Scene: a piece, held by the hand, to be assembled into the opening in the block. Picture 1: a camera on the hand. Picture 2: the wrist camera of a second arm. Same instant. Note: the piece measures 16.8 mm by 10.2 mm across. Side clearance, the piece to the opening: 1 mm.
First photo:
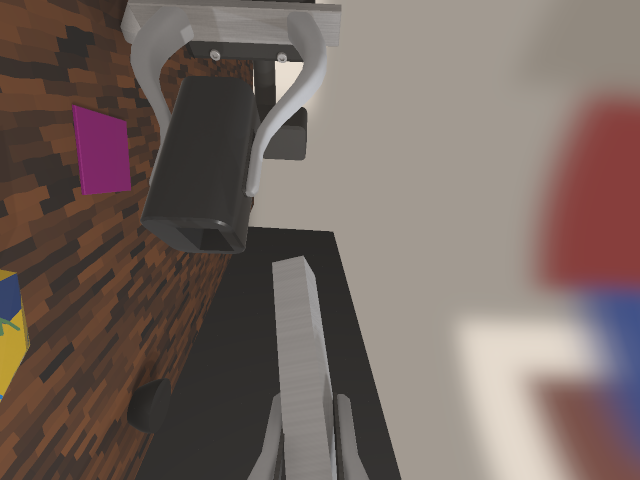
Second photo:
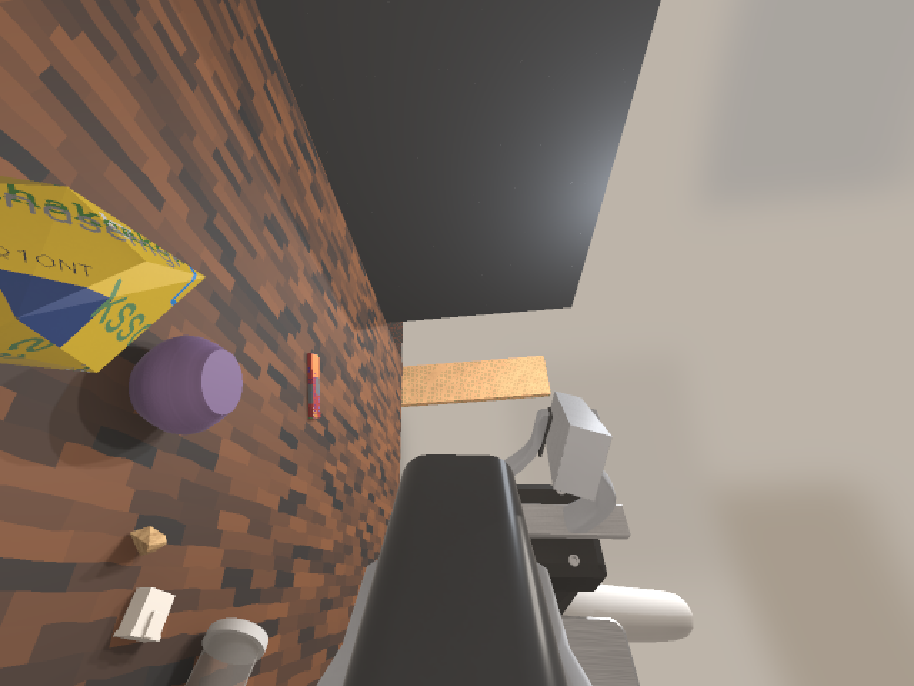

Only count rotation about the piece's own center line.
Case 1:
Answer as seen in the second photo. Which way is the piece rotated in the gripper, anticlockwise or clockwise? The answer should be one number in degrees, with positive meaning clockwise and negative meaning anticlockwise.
+13
